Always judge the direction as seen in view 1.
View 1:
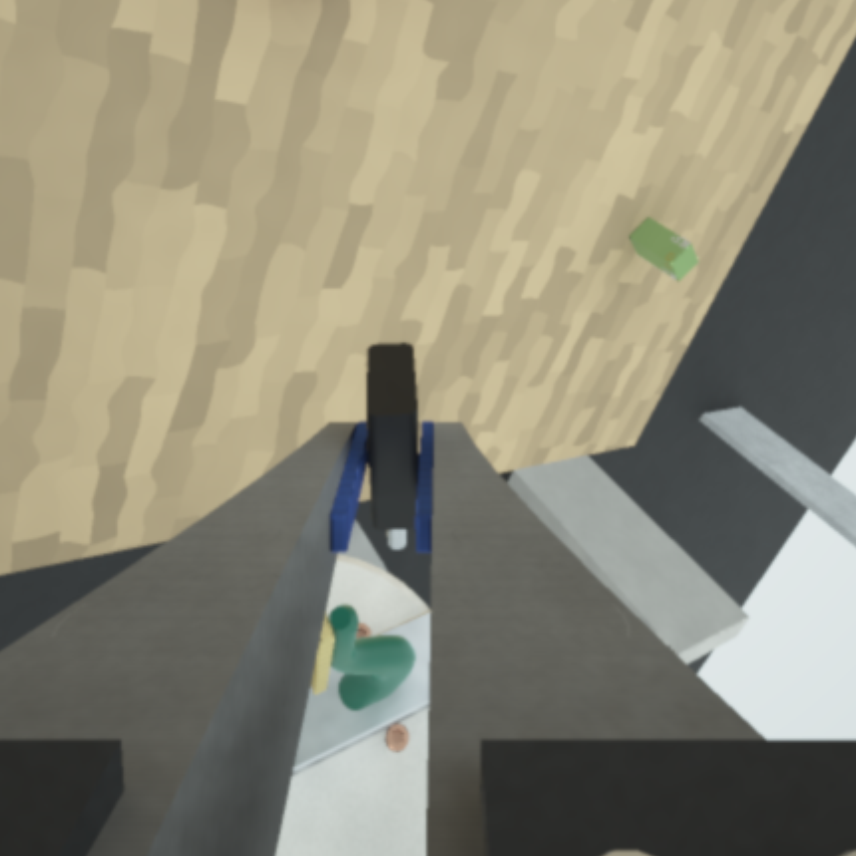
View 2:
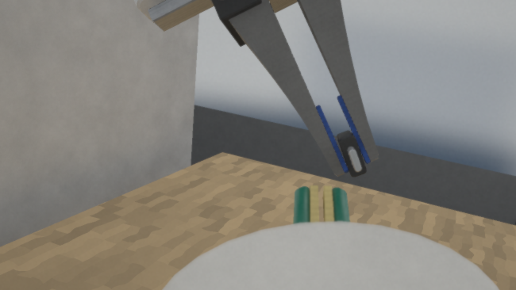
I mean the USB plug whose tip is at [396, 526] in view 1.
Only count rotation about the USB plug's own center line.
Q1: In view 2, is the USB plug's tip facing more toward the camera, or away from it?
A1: toward
